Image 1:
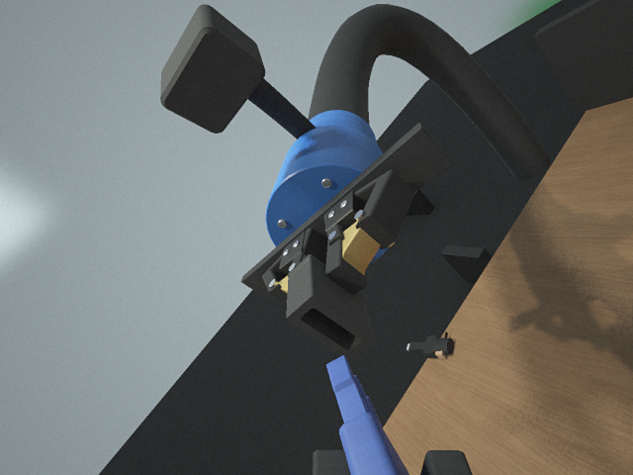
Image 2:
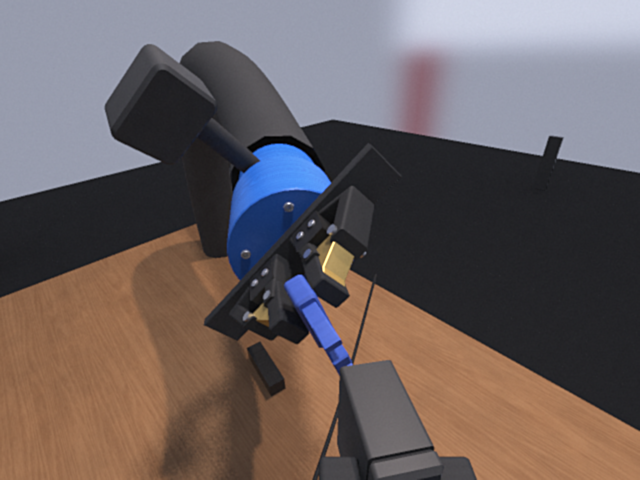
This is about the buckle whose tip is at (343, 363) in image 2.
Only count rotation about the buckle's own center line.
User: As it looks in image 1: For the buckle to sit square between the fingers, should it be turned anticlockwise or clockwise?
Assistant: Clockwise

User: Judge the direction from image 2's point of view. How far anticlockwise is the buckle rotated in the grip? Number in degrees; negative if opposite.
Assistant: -26

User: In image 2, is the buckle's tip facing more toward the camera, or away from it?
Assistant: Toward
